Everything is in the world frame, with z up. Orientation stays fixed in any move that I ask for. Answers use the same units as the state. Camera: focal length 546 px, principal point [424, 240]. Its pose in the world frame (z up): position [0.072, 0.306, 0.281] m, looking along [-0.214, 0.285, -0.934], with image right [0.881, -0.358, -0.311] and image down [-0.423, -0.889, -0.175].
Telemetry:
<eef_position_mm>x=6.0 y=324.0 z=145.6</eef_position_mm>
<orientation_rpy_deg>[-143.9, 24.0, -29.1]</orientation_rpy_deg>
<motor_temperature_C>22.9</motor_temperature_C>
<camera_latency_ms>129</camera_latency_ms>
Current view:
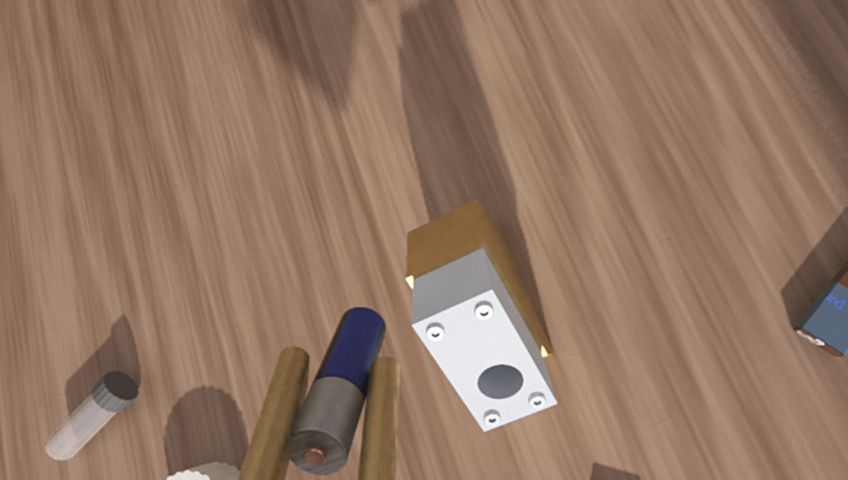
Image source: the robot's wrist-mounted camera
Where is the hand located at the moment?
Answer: x=6.0 y=324.0 z=145.6
